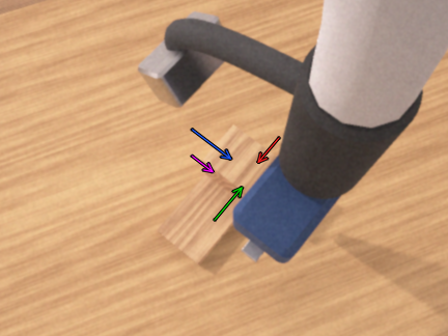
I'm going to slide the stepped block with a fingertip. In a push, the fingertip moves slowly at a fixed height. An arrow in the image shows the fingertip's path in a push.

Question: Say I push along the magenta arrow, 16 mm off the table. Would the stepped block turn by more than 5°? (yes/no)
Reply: no
